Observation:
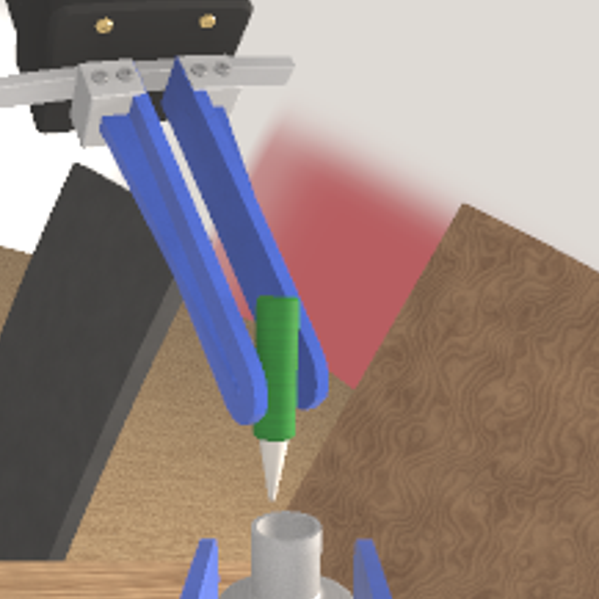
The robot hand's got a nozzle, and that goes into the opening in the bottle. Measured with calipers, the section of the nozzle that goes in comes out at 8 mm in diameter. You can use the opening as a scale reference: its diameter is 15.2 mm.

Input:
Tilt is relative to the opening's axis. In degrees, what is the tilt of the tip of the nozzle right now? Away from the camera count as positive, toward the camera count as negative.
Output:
-7.2°
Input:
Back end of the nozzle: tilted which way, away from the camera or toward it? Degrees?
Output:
Away from the camera, 7.2°
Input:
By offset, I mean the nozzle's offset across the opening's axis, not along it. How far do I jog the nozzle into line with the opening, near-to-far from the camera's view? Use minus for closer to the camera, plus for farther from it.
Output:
-15.6 mm
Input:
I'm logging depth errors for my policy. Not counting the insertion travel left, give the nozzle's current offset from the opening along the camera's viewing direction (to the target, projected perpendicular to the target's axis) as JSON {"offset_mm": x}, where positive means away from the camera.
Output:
{"offset_mm": 15.6}
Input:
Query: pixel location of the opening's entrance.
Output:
(286, 526)
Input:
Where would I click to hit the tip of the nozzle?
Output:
(272, 500)
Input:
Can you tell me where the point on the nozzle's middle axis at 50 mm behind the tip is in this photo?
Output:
(277, 316)
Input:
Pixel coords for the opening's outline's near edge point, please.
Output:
(286, 539)
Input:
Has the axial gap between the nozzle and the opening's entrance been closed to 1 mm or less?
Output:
yes
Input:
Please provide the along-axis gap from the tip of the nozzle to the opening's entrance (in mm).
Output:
0.3 mm
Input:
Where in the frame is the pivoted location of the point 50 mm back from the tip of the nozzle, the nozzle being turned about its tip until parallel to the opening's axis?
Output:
(270, 318)
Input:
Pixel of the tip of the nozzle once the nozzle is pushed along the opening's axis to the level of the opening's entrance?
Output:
(272, 501)
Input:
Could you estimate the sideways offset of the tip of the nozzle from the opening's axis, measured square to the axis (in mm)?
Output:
16.0 mm
